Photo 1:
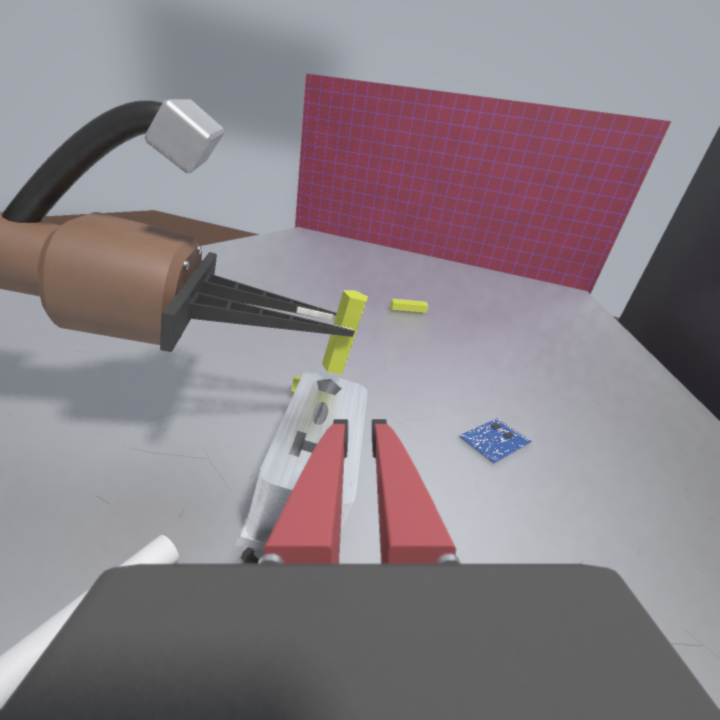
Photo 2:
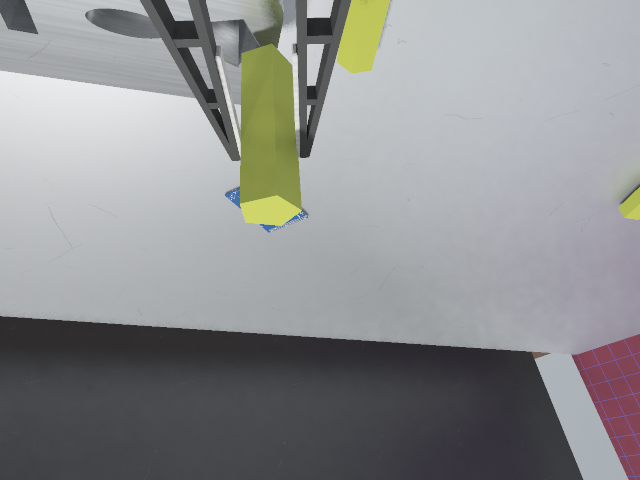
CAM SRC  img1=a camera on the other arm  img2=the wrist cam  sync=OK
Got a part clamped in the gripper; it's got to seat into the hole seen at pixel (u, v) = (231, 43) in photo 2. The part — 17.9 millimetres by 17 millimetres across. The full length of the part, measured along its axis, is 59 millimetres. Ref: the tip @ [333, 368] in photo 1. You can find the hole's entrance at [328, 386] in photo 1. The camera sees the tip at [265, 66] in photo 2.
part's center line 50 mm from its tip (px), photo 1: [352, 307]
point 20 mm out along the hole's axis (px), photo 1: [336, 363]
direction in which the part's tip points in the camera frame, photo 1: [-0.29, 0.84, 0.45]
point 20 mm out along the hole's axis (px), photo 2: [230, 84]
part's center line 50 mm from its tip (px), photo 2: [268, 185]
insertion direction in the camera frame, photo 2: [-0.07, -0.91, 0.41]
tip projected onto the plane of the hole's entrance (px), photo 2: [265, 47]
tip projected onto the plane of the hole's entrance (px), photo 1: [330, 378]
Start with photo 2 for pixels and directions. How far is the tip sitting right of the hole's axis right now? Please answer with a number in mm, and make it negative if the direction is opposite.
+12.0
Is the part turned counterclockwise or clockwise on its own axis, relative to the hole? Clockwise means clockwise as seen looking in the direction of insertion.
counterclockwise
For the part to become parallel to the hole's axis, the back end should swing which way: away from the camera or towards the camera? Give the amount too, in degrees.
away, 1°
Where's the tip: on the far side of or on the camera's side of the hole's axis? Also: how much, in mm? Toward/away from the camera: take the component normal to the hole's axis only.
far side, 0.6 mm
